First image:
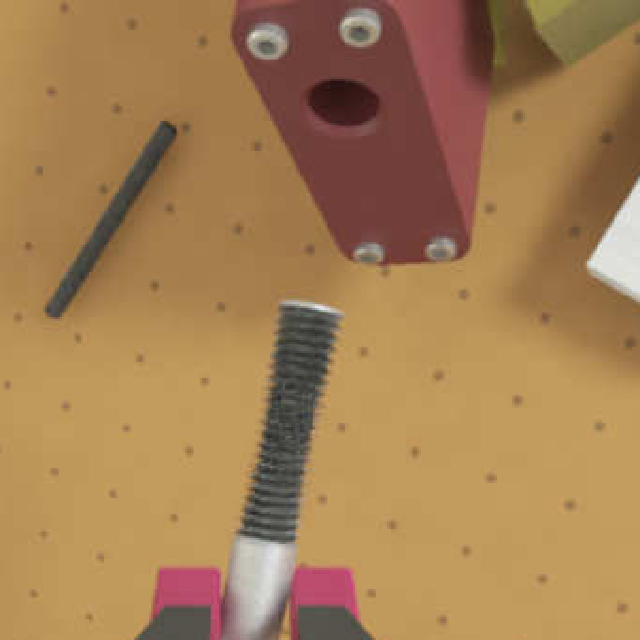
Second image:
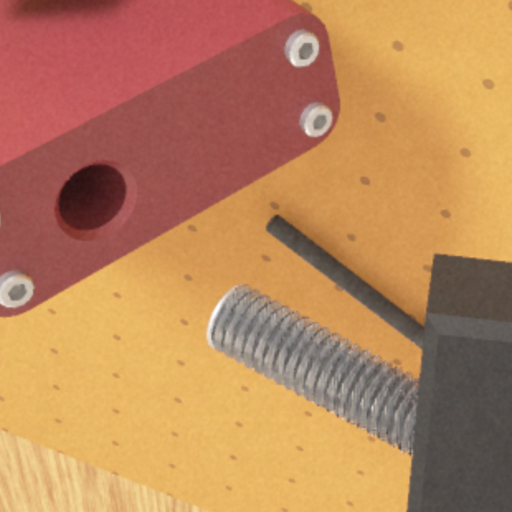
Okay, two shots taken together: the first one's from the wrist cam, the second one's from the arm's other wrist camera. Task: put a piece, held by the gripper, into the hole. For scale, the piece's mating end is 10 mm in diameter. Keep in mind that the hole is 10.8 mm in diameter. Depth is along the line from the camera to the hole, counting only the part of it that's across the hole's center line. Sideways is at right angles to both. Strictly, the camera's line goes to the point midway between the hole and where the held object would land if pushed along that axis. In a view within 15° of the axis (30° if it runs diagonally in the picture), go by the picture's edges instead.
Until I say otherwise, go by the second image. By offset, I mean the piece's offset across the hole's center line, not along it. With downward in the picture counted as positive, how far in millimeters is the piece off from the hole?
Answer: -1 mm
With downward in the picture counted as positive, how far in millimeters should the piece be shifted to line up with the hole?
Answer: +1 mm
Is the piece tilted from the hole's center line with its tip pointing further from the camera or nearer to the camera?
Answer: Nearer
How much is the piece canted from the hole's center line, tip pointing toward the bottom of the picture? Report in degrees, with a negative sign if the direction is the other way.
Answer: 13
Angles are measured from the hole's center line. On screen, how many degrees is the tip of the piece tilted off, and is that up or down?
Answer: 13°, down
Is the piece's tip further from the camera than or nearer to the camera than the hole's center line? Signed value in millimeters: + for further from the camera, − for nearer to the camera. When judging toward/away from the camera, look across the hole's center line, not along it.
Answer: 1
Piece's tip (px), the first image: (312, 307)
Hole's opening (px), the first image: (342, 109)
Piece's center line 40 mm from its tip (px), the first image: (259, 577)
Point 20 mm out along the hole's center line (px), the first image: (324, 227)
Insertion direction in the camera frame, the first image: [0.15, -0.96, 0.24]
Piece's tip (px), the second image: (227, 315)
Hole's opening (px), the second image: (96, 201)
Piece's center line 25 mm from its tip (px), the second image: (386, 400)
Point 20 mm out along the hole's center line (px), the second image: (171, 270)
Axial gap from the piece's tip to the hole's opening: 32 mm
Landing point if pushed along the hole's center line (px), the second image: (102, 200)
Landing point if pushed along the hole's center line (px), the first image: (342, 113)
